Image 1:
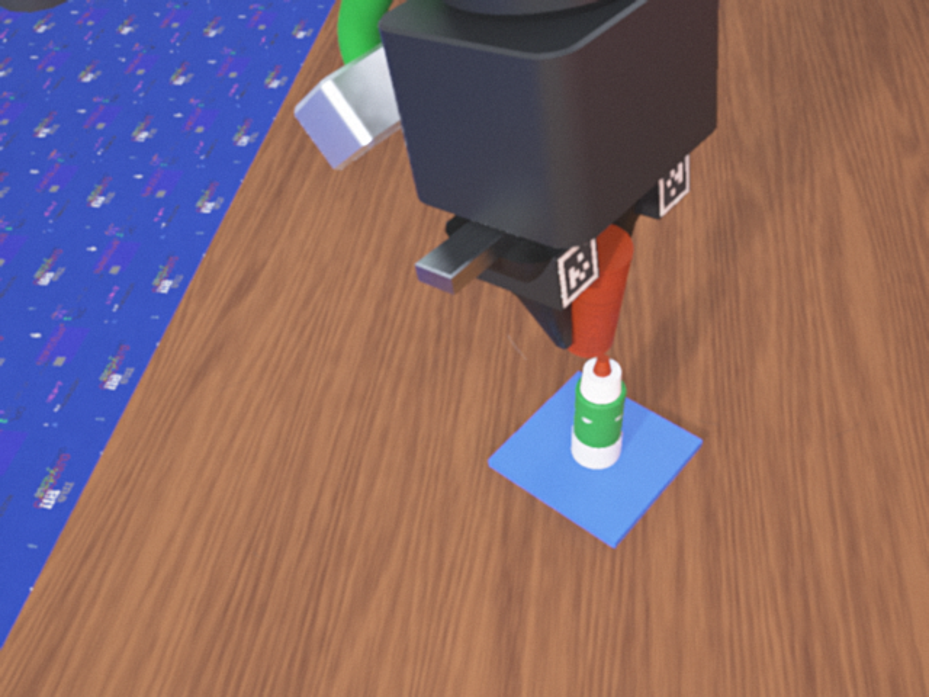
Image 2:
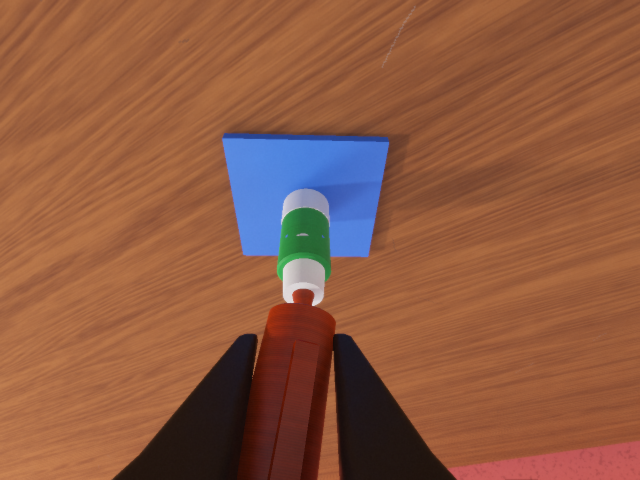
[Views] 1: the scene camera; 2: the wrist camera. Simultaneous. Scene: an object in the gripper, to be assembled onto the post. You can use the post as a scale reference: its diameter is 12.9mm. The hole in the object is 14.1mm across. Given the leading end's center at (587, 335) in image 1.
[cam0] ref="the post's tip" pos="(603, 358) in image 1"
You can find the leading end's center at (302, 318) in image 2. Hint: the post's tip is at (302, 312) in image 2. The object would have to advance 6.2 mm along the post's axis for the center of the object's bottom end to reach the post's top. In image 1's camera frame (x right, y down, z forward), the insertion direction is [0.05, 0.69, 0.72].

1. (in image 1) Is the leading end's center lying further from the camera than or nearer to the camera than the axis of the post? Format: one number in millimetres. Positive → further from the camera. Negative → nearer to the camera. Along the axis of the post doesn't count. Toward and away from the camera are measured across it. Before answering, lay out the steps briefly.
Image 1: leading end at (587, 335), post at (603, 358)
Image 2: leading end at (302, 318), post at (302, 312)
Let g be the gap along the axis, d the offset away from image 1's camera, and s the offset to the right in image 1
s ≈ -5.4 mm
In image 1 it looks 6.8 mm out along the axis: 0.69 g + 0.73 d + 0.01 s = 6.8
In image 2 it looks 1.4 mm out along the axis: 0.82 g - 0.31 d + 0.47 s = 1.4
Solving: g = 6.2 mm, d = 3.6 mm
So: 3.6
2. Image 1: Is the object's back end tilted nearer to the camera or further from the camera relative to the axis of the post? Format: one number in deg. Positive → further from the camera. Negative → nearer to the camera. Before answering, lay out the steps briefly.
If it were straight, the object would be seen about 45° from end-on
It's seen about 33° from end-on
Its back end leans 45 - 33 = 12° nearer to the camera, so its leading end points further from the camera
So: -12
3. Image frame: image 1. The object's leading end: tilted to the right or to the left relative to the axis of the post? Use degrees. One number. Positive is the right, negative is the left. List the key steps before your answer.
Leading end at (587, 335)
30 mm back along its center line: (597, 280)
If it were straight, that would be at (591, 263)
The difference has a component of 6.5 px to the right
At about 3.48 px/mm, that's 6.5 / 3.48 = 1.9 mm
Its back end leans asin(1.9 / 30) = 4° that way, so its leading end points to the left
So: -4
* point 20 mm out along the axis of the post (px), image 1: (606, 313)
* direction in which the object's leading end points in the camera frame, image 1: [0.02, 0.52, 0.85]
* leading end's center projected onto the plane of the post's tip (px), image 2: (303, 297)
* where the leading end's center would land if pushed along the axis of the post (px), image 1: (586, 349)
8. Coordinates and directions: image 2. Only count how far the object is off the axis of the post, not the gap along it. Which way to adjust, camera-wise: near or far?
Far.
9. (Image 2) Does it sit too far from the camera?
No.
